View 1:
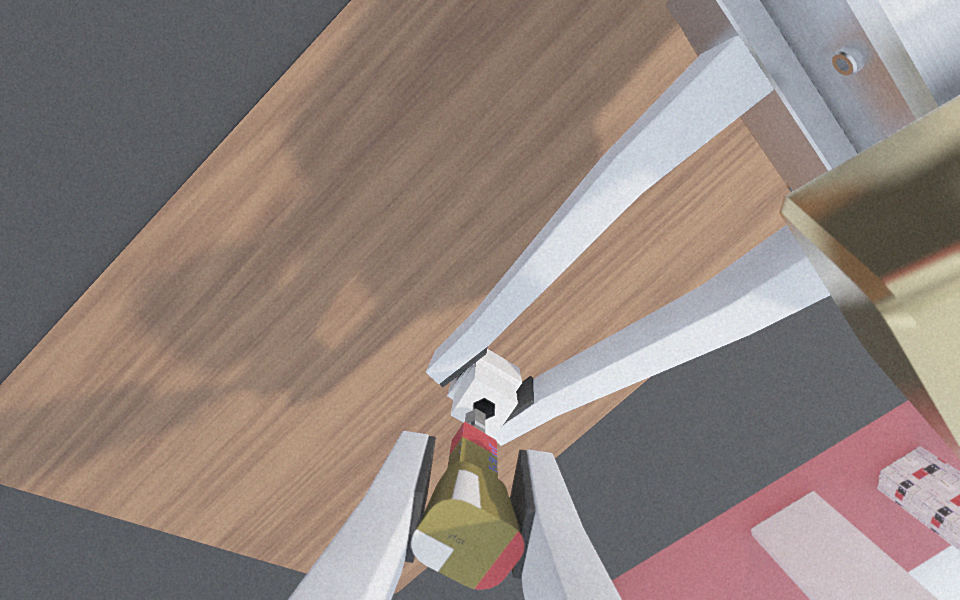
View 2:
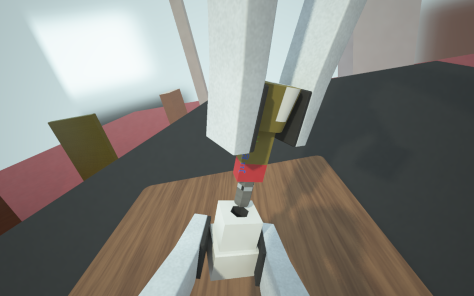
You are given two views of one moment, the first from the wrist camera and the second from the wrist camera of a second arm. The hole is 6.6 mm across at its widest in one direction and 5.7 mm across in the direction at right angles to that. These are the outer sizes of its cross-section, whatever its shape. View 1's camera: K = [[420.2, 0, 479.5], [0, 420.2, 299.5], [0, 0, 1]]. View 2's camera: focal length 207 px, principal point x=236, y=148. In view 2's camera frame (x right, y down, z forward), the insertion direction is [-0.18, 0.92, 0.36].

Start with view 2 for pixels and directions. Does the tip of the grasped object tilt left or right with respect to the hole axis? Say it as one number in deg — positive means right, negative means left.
+0.1

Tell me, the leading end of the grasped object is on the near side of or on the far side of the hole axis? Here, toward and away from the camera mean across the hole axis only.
far side

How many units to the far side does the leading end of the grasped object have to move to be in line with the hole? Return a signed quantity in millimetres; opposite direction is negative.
-2.6

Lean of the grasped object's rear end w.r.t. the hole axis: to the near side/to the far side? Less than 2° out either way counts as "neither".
neither
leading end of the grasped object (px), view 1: x=475, y=417
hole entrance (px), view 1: x=483, y=409
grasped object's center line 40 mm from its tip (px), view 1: x=468, y=534
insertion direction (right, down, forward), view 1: [0.02, -0.22, 0.97]
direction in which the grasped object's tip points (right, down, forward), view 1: [0.02, -0.22, 0.97]
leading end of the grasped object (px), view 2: x=241, y=203
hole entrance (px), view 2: x=239, y=211
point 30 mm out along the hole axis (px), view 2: x=258, y=130
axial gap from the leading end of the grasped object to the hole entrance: 1.6 mm
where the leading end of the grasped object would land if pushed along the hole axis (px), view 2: x=240, y=206
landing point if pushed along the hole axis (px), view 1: x=475, y=414

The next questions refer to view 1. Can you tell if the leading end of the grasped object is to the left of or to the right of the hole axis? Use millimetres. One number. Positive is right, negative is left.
-2.1

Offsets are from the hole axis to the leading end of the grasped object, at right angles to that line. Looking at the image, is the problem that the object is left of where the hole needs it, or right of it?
It's left of it.
